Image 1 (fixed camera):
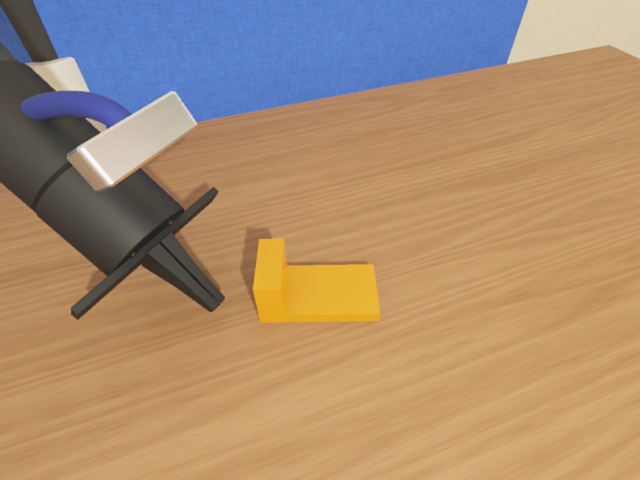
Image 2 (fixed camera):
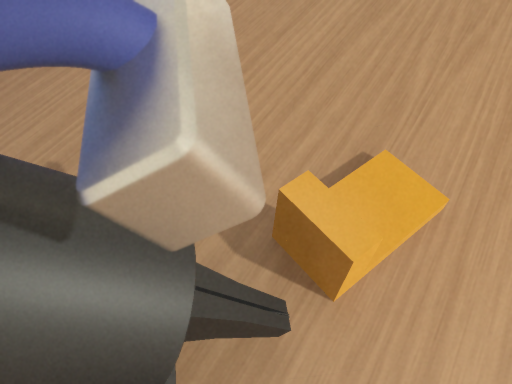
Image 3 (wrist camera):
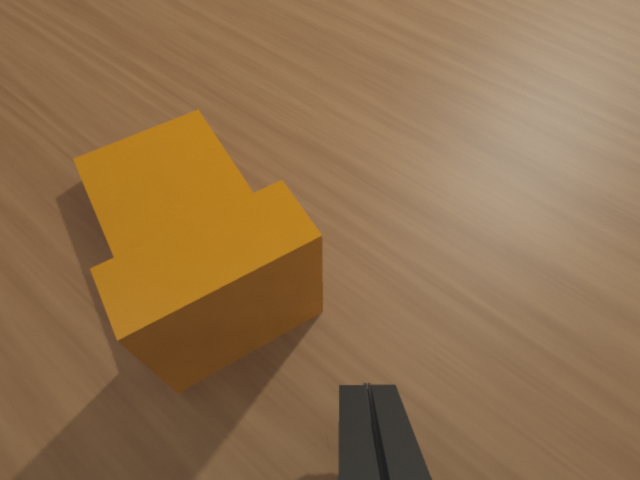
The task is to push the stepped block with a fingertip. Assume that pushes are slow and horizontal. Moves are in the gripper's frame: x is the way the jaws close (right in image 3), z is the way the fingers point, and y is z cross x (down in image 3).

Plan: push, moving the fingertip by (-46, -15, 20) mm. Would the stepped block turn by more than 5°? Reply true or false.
true
